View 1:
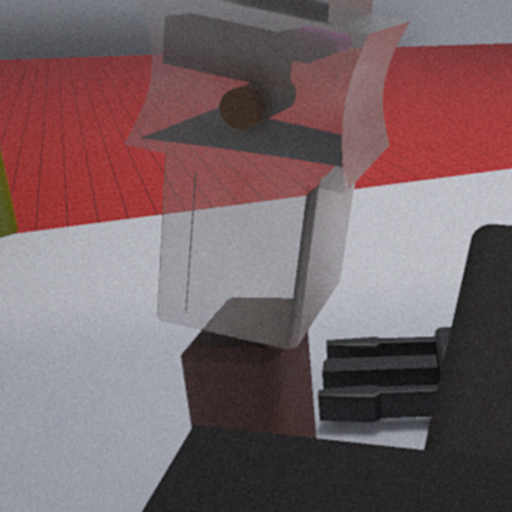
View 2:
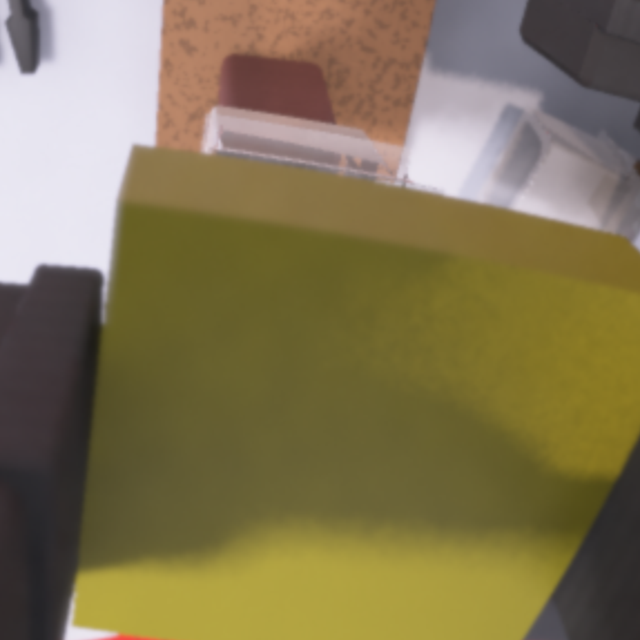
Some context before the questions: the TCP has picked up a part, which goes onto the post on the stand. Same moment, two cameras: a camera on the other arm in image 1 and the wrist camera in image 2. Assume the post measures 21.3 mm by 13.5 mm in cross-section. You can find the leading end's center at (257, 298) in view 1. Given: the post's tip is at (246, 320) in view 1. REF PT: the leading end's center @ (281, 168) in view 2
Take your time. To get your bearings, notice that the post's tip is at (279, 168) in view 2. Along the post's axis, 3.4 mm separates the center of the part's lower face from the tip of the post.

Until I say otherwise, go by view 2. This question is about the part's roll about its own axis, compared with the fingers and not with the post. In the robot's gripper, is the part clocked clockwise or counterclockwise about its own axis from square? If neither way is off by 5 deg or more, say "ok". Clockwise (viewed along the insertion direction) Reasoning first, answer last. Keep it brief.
Across its leading end, its midline runs from (204, 156) to (356, 181)
Square in the fingers, that would run from (203, 160) to (356, 177)
So it's rolled about 3° clockwise
Answer: ok
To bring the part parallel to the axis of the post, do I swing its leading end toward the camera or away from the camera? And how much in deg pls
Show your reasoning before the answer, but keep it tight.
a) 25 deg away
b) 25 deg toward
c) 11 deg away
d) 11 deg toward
Leading end at (281, 168)
50 mm back along its center line: (319, 303)
If it were straight, that would be at (298, 373)
The difference has a component of 62.2 px toward the camera
At about 6.52 px/mm, that's 62.2 / 6.52 = 9.5 mm
Its back end leans asin(9.5 / 50) = 11° that way, so its leading end points away from the camera
Answer: d
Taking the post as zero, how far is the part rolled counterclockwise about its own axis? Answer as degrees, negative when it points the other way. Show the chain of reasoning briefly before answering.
Across its leading end, its midline runs from (204, 156) to (356, 181)
Matched to the post, that would run from (203, 160) to (356, 177)
So it's rolled about 3° clockwise
Answer: -3
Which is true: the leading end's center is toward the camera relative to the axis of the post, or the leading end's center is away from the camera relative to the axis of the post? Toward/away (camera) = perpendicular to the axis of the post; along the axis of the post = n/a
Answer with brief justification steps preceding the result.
View 2: leading end at (281, 168), post at (279, 168)
View 1: leading end at (257, 298), post at (246, 320)
Let g be the gap along the axis, d the offset away from view 2's camera, and s the offset to the right in view 2
s ≈ 0.4 mm
In view 2 it looks 0.1 mm out along the axis: 0.48 g + 0.87 d = 0.1
In view 1 it looks 2.9 mm out along the axis: 0.93 g + 0.03 d - 0.38 s = 2.9
Solving: g = 3.3 mm, d = -1.7 mm
Answer: Toward
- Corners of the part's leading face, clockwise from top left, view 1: (152, 320), (227, 255), (341, 280), (294, 352)
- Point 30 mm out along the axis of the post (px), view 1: (222, 104)
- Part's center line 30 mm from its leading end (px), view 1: (280, 83)
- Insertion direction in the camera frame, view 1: [0.00, 0.92, 0.39]
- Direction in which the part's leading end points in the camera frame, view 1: [-0.20, 0.90, 0.40]
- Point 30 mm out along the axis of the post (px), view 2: (288, 270)
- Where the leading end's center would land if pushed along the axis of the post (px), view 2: (280, 159)
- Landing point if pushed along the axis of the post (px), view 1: (259, 320)
